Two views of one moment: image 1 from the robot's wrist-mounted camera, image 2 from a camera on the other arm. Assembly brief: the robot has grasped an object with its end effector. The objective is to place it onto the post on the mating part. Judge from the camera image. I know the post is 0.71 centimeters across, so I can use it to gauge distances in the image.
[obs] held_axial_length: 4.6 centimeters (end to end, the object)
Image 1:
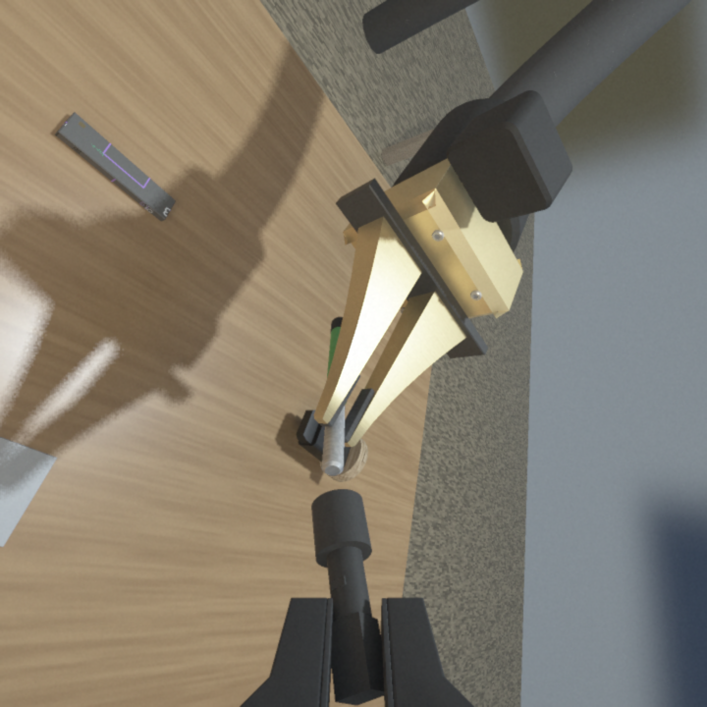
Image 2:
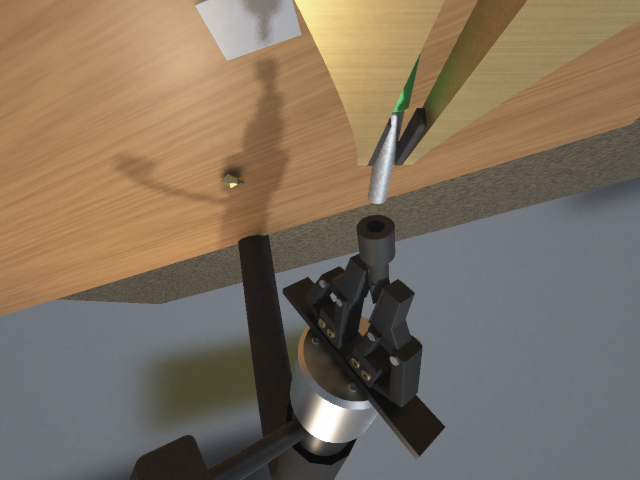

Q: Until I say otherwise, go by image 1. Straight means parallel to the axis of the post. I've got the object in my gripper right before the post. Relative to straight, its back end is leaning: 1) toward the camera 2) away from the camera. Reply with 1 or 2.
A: 2

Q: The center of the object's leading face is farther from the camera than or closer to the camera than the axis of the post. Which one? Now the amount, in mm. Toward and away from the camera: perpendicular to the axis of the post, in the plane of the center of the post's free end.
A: closer, 0.1 mm

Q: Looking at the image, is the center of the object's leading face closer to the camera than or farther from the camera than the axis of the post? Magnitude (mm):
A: closer, 0.1 mm

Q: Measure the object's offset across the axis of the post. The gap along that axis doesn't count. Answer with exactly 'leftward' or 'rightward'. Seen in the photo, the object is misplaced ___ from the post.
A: rightward

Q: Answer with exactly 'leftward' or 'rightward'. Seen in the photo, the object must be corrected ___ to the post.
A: leftward

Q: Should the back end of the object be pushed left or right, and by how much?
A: Left, 9.1°
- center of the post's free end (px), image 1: (332, 470)
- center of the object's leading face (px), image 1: (337, 503)
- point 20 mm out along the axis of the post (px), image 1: (329, 526)
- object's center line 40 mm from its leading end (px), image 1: (358, 662)
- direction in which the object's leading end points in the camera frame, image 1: [-0.16, -0.63, 0.76]
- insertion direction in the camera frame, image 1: [-0.01, -0.54, 0.84]
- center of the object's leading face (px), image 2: (375, 226)
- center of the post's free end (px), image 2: (376, 199)
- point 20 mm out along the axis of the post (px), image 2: (369, 237)
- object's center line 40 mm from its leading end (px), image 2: (379, 287)
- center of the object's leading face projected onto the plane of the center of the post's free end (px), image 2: (380, 202)
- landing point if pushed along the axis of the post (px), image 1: (338, 470)
